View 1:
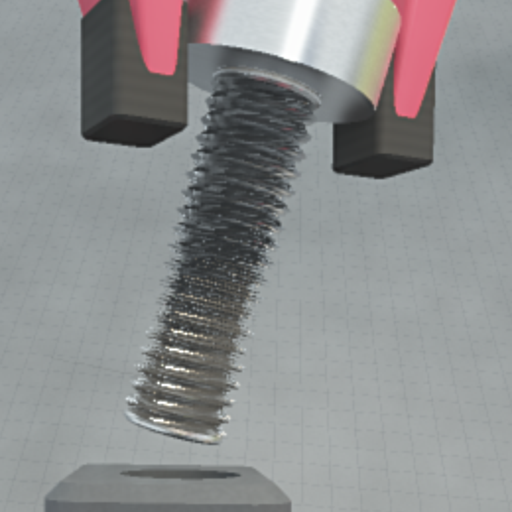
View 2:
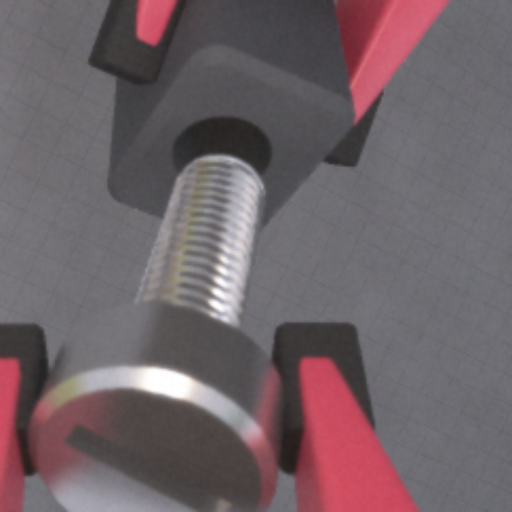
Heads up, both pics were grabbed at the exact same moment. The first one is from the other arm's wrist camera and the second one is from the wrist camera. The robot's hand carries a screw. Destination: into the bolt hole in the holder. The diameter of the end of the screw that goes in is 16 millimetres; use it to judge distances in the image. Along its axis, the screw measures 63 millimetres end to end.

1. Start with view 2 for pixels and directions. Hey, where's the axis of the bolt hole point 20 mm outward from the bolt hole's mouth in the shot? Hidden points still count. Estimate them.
[224, 238]
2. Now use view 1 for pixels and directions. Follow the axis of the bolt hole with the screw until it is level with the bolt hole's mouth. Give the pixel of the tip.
[172, 472]
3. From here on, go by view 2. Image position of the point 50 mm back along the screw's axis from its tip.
[168, 394]
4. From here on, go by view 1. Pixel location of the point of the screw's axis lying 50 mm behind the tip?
[267, 87]
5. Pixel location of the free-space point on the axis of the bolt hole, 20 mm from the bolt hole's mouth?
[182, 335]
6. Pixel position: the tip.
[172, 429]
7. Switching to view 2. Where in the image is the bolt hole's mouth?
[221, 154]
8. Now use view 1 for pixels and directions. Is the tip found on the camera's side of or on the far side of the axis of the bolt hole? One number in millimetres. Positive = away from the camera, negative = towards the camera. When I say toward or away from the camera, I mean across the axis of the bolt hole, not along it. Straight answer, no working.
2.7
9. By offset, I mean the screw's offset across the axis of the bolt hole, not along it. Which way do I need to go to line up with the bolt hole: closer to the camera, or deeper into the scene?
Closer to the camera.
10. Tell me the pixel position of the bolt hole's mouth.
[180, 473]
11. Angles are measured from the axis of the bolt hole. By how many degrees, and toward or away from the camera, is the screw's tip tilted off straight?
7 degrees, away from the camera.
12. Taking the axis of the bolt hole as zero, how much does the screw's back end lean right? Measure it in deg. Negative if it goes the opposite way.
15
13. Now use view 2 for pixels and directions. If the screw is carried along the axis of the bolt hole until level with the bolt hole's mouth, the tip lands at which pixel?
[220, 166]
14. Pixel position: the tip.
[220, 191]
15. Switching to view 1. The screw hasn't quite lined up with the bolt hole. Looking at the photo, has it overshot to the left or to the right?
It has overshot to the left.
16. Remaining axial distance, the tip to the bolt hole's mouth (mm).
6.3 mm
